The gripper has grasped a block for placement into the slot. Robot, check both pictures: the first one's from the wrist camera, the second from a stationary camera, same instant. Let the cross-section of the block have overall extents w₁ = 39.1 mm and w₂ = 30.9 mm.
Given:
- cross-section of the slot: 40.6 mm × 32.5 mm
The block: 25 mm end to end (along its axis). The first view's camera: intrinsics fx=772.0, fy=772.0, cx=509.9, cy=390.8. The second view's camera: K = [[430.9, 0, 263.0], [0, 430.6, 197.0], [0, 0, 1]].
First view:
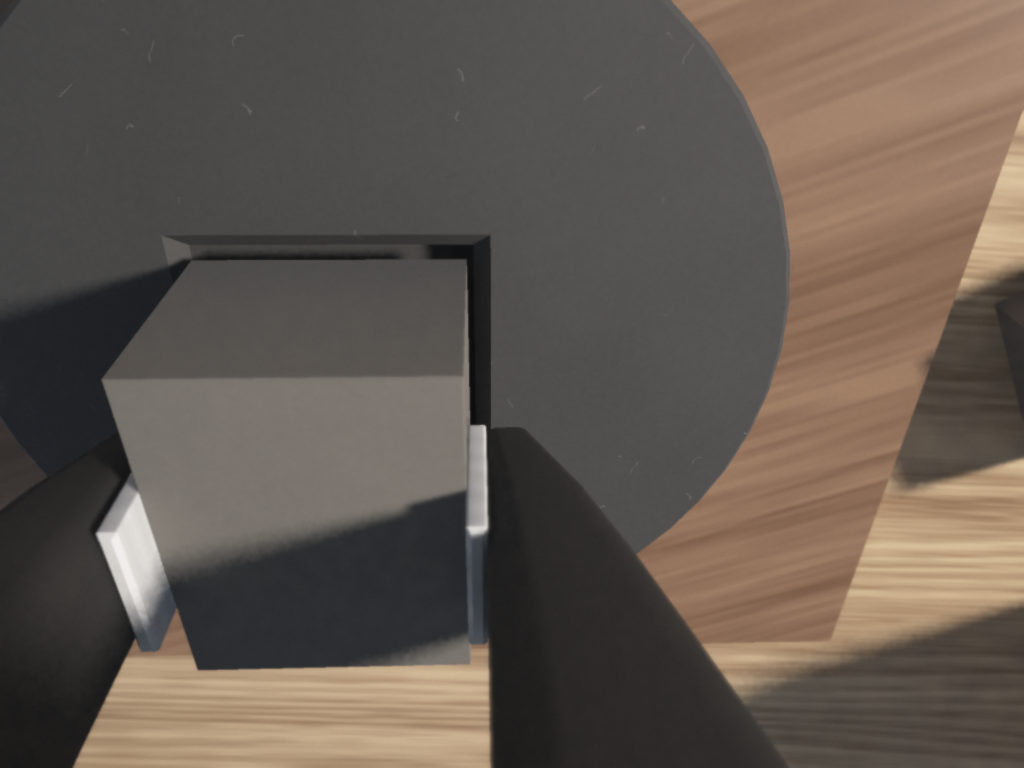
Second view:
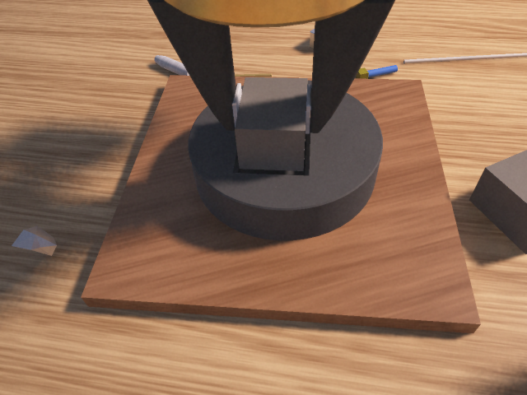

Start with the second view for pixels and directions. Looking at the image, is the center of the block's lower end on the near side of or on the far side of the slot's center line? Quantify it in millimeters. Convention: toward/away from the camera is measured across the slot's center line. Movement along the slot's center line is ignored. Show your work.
The second view: leading end at [274, 142], slot at [274, 142]
The first view: leading end at [347, 402], slot at [347, 400]
Let g be the gap along the axis, d the offset away from the second view's camera, and s the offset to the right in the second view
s ≈ 0.0 mm
In the second view it looks 0.1 mm out along the axis: 0.74 g + 0.67 d = 0.1
In the first view it looks 0.2 mm out along the axis: 0.57 g - 0.76 d - 0.32 s = 0.2
Solving: g = 0.2 mm, d = -0.1 mm
=> Near side, 0.1 mm
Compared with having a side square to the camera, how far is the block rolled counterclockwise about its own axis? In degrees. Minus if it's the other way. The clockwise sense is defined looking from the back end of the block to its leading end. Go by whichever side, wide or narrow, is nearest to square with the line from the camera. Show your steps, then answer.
Across its leading end, its midline runs from [244, 141] to [304, 143]
Square to the camera, that would run from [243, 143] to [304, 141]
So it's rolled about 6° clockwise
=> -6
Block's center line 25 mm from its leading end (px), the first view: [313, 541]
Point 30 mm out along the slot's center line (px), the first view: [303, 577]
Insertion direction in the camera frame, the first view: [-0.04, -0.55, 0.84]
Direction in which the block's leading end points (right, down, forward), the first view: [-0.04, -0.55, 0.83]
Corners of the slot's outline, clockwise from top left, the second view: [247, 116], [307, 117], [305, 172], [237, 170]
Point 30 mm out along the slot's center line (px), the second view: [272, 93]
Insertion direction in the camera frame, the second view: [0.04, 0.65, 0.76]
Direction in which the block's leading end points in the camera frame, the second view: [0.04, 0.65, 0.76]
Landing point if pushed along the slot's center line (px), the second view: [274, 142]
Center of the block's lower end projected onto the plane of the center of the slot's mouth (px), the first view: [348, 401]
